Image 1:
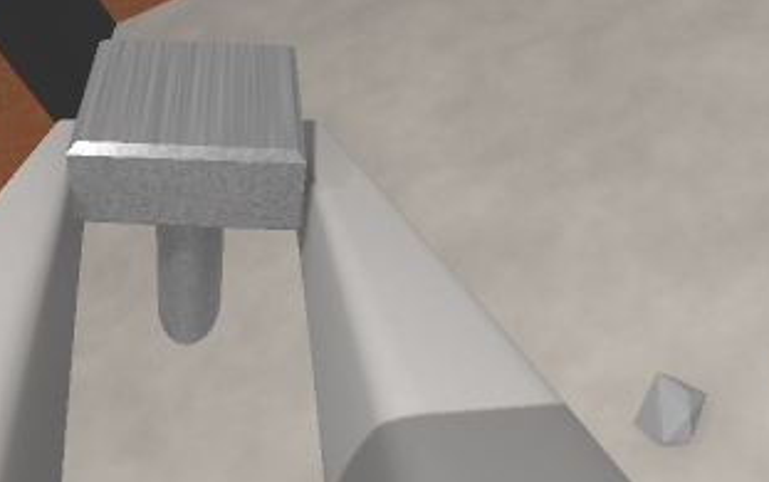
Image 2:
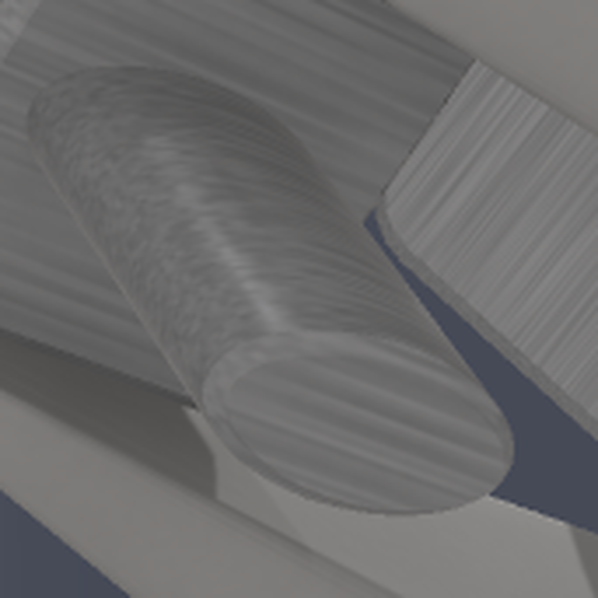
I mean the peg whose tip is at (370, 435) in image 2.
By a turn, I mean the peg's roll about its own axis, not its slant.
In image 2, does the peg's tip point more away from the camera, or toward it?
toward
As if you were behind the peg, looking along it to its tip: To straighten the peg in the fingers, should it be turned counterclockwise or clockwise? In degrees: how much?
4° counterclockwise
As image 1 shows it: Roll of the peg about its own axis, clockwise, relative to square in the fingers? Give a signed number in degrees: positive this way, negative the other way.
4
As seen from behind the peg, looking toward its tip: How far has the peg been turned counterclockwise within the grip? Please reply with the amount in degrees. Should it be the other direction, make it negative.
-4
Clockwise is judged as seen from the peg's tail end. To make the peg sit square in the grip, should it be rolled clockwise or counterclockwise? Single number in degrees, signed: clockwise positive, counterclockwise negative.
-4
